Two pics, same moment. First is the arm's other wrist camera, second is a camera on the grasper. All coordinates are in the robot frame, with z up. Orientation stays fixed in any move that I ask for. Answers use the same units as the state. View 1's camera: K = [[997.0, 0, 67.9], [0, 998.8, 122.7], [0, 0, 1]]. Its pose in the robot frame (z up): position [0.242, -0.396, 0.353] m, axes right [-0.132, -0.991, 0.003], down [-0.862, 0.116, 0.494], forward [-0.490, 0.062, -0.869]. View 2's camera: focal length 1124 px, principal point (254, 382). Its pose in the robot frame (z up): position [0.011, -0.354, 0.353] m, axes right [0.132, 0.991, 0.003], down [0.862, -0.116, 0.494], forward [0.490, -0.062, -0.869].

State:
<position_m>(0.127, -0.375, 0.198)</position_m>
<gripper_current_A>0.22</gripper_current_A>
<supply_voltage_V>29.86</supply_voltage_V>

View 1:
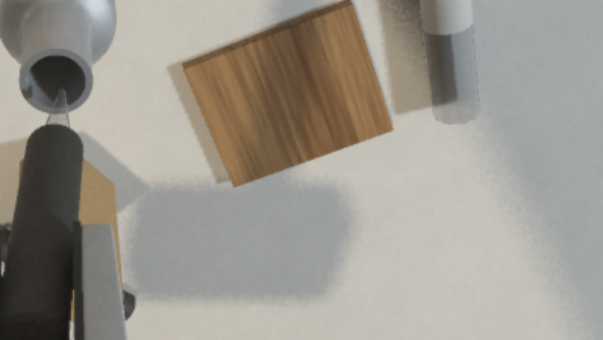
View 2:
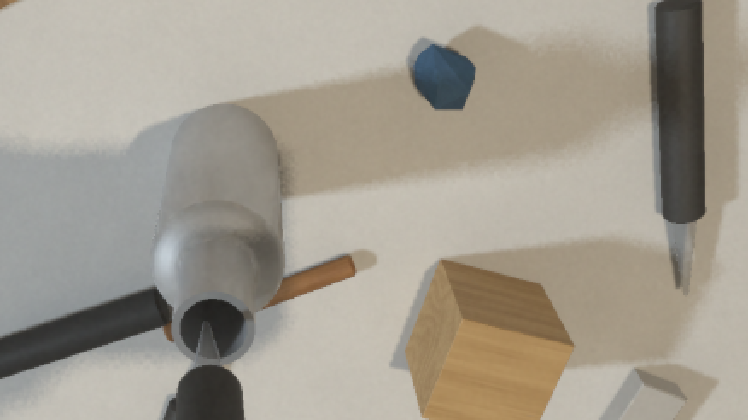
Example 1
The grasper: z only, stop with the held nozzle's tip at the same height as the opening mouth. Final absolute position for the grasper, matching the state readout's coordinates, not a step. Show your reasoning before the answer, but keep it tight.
Now at (0.127, -0.375, 0.198)
Move by (0.000, 0.000, -0.002)
x: 0.127 + 0.000 = 0.127
y: -0.375 + 0.000 = -0.375
z: 0.198 - 0.002 = 0.196
Answer: (0.127, -0.375, 0.196)
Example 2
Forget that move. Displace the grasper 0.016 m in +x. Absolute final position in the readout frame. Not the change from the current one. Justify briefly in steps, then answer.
Now at (0.127, -0.375, 0.198)
Move by (0.016, 0.000, 0.000)
x: 0.127 + 0.016 = 0.143
y: -0.375 + 0.000 = -0.375
z: 0.198 + 0.000 = 0.198
Answer: (0.143, -0.375, 0.198)
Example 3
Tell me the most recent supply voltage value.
29.86 V
